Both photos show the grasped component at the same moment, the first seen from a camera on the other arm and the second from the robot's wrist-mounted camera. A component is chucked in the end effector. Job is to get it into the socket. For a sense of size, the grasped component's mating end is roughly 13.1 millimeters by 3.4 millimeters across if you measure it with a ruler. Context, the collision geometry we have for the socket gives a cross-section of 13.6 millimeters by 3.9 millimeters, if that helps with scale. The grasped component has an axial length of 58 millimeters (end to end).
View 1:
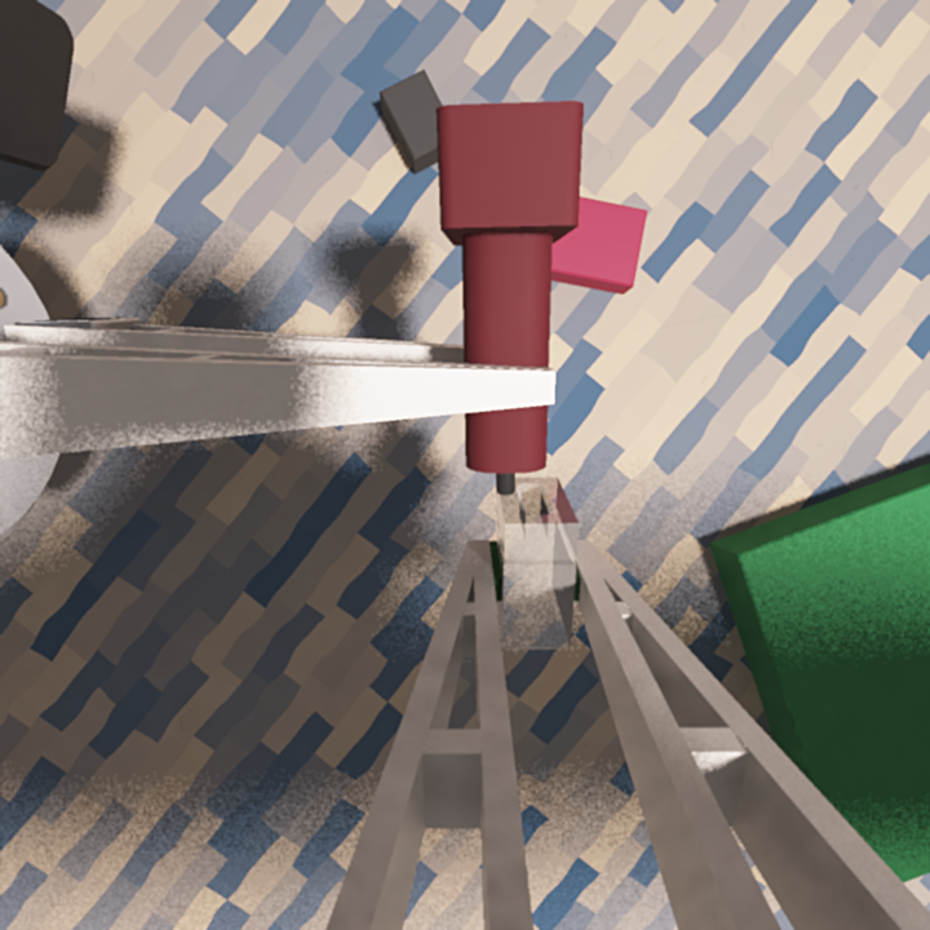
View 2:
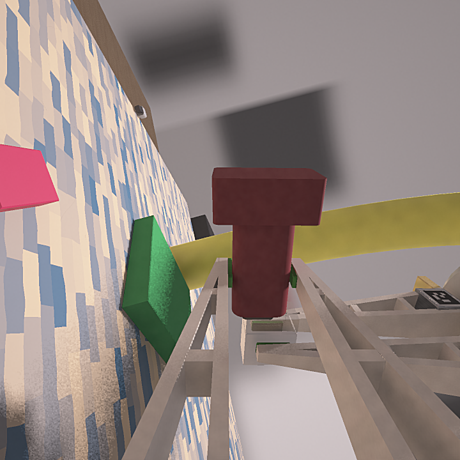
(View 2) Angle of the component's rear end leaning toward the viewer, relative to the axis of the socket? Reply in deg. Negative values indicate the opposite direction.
1
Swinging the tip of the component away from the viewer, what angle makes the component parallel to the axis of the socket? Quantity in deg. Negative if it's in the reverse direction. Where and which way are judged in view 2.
-1
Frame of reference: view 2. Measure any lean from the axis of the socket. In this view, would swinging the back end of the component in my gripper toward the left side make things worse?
Yes
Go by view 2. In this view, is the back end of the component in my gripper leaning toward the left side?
Yes
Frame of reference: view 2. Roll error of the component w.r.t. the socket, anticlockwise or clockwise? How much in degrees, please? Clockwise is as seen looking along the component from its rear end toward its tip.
3° clockwise
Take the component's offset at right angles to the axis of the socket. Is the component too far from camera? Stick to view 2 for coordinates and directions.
No
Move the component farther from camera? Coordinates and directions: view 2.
Yes
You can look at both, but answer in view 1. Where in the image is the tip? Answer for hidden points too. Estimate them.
(504, 483)
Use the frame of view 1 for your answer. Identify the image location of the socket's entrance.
(533, 497)
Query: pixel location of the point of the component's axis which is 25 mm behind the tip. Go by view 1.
(505, 349)
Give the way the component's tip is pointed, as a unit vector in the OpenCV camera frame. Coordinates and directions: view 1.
[0.02, 0.96, 0.30]
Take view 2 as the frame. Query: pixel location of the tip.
(257, 317)
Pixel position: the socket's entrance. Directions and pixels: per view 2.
(270, 310)
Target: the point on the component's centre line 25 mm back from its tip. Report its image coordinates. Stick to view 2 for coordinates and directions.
(260, 262)
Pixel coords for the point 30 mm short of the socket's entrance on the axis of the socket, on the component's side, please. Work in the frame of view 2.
(277, 245)
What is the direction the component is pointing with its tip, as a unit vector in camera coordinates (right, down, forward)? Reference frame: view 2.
[-0.01, 0.93, 0.37]
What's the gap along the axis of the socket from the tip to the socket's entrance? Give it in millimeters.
0.3 mm
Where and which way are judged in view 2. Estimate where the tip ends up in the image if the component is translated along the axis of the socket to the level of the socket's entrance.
(257, 317)
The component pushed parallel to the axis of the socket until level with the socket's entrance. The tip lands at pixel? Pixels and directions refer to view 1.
(504, 485)
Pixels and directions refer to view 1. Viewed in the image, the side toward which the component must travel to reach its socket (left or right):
Right
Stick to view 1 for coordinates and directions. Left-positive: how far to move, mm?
-5.4 mm
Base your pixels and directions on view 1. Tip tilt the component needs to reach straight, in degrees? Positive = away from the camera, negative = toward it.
+2°
